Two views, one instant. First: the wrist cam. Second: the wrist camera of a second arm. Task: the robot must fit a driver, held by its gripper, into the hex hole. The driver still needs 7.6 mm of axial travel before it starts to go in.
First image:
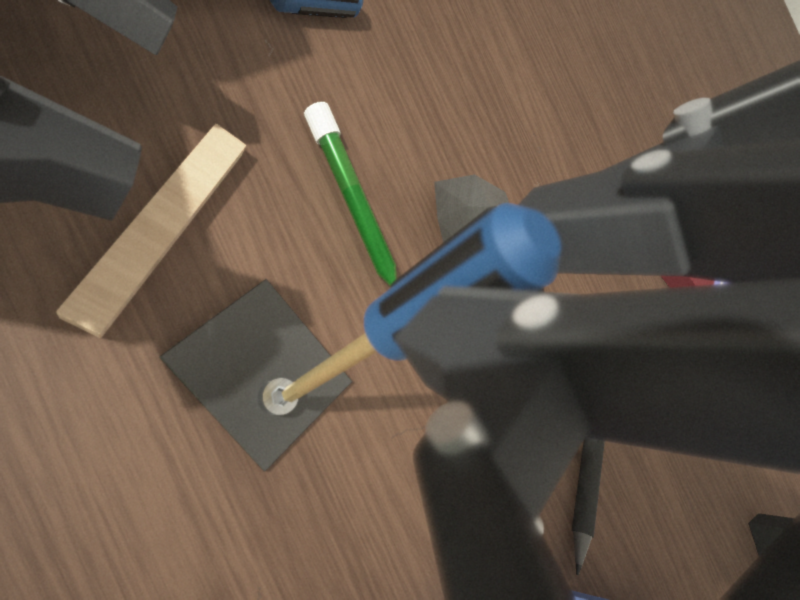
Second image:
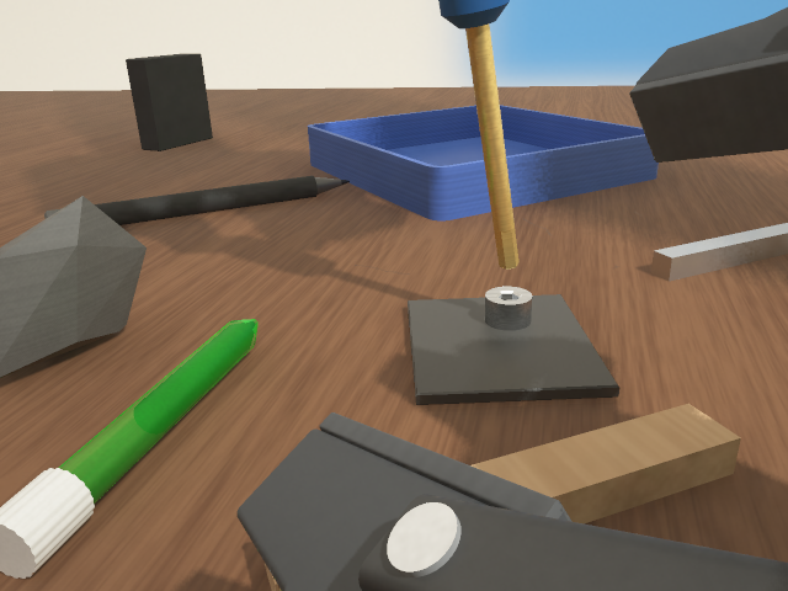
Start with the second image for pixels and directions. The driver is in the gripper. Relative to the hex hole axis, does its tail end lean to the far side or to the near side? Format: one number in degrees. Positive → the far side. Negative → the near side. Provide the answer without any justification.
-6.8

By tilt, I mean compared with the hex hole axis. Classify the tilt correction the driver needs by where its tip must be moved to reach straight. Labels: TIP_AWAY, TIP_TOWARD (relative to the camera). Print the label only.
TIP_TOWARD

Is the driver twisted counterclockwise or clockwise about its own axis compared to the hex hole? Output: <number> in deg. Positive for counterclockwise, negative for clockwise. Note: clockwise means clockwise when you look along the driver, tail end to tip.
3.2

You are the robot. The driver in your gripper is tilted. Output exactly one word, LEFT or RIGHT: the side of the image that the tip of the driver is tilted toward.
RIGHT

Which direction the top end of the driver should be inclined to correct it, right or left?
It should be inclined to the right.
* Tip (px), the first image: (288, 394)
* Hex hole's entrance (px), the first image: (280, 396)
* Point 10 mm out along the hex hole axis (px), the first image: (291, 394)
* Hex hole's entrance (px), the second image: (508, 295)
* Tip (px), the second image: (509, 265)
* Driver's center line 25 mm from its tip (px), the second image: (495, 165)
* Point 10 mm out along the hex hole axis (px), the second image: (510, 256)
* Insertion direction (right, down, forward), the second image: [0.04, 0.92, 0.39]
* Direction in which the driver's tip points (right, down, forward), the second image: [0.20, 0.86, 0.47]
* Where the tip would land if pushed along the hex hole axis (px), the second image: (508, 295)
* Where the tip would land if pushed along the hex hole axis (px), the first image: (281, 396)
